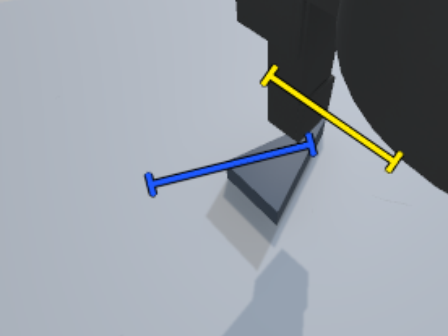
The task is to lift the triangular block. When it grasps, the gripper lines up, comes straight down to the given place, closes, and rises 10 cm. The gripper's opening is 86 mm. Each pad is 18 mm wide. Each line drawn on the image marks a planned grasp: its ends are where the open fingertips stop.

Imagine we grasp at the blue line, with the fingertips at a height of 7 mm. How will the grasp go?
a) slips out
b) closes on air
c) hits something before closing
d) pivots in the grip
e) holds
c
